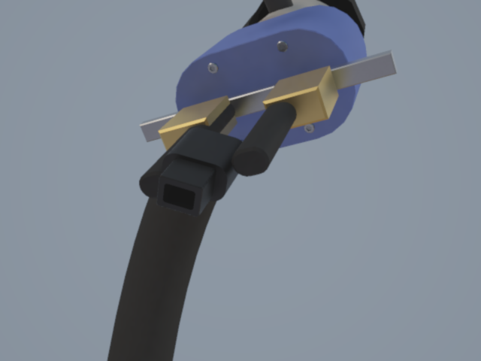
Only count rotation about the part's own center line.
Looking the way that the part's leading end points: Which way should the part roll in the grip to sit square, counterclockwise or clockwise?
Clockwise
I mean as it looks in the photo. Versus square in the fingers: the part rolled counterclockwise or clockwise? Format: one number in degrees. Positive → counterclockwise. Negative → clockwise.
-30
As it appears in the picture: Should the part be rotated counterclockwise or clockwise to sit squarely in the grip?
Counterclockwise
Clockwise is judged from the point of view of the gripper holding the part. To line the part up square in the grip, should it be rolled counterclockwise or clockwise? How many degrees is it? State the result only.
Clockwise, 30°
